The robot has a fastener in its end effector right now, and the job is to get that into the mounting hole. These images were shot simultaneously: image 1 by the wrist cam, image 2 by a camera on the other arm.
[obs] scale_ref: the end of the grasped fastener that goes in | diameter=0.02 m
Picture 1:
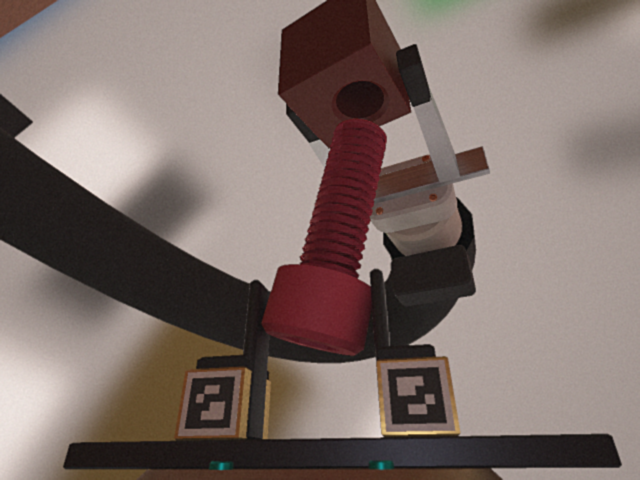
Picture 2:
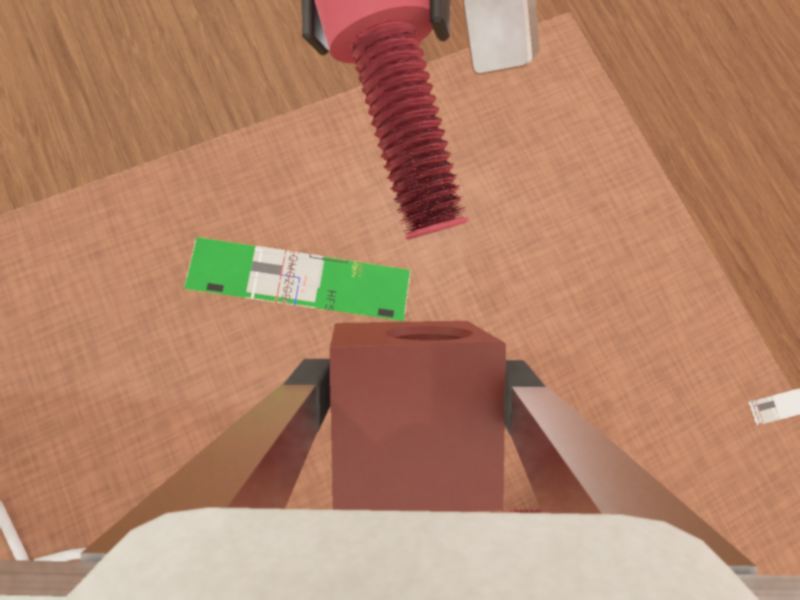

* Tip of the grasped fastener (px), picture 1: (361, 135)
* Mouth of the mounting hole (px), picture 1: (360, 104)
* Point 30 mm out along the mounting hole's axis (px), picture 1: (364, 160)
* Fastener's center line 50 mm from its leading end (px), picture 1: (329, 264)
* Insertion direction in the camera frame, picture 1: [-0.01, -0.88, 0.47]
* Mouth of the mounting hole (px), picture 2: (428, 332)
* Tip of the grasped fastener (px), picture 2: (437, 231)
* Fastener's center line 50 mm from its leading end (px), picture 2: (389, 58)
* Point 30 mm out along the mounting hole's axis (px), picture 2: (428, 221)
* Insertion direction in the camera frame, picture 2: [0.00, 1.00, 0.09]
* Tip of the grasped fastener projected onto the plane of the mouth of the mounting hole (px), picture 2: (436, 326)
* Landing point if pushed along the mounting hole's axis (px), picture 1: (356, 82)
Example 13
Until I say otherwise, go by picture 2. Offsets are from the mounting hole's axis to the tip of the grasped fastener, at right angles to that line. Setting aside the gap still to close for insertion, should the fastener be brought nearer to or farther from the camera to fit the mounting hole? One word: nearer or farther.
nearer
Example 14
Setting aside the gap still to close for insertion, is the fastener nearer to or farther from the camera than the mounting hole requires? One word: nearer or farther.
farther
